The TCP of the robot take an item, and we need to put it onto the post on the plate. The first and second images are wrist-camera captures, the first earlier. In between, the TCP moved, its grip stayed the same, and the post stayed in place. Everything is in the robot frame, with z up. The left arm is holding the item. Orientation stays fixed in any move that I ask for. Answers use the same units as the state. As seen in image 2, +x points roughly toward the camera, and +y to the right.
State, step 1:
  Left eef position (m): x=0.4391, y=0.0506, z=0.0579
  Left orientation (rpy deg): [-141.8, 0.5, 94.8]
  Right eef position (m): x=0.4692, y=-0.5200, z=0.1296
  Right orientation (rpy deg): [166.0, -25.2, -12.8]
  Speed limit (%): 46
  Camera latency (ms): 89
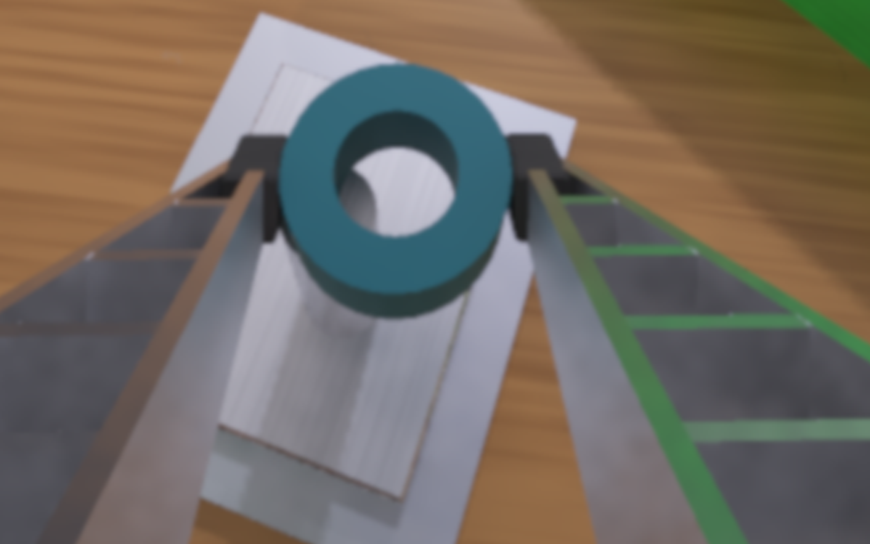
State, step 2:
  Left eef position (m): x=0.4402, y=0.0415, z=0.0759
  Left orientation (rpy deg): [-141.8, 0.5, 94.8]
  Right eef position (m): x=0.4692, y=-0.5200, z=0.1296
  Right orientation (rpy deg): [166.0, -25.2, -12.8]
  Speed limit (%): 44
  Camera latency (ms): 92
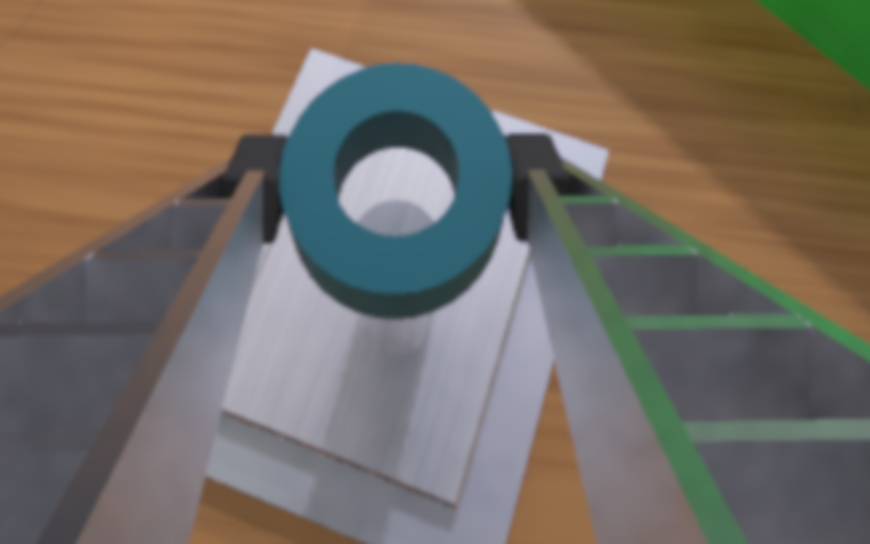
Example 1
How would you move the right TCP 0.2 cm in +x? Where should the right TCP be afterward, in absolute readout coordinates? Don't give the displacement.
x=0.4712, y=-0.5200, z=0.1296
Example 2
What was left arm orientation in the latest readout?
[-141.8, 0.5, 94.8]
